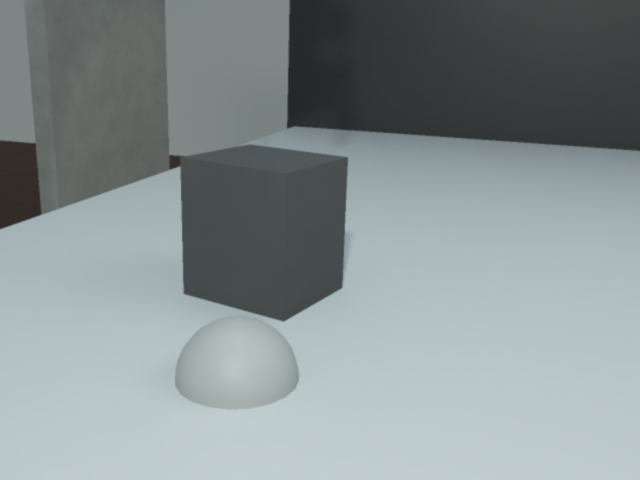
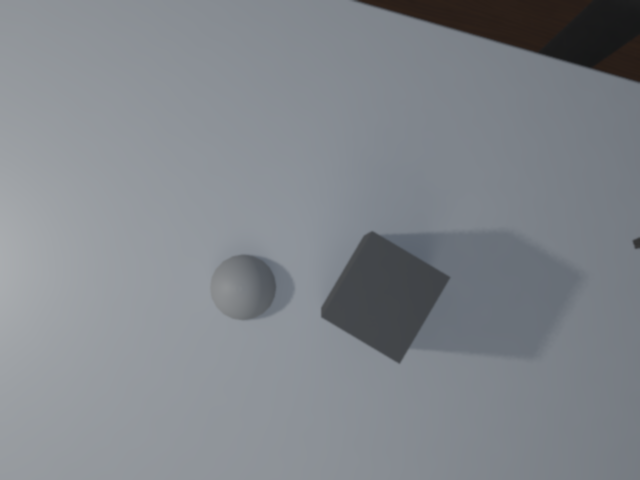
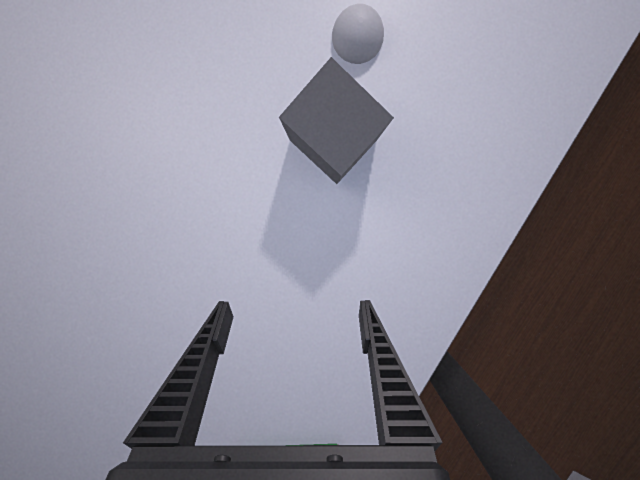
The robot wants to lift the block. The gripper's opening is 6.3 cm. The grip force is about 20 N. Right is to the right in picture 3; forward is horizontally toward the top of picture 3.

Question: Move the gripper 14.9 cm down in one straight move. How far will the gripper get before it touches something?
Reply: All the way
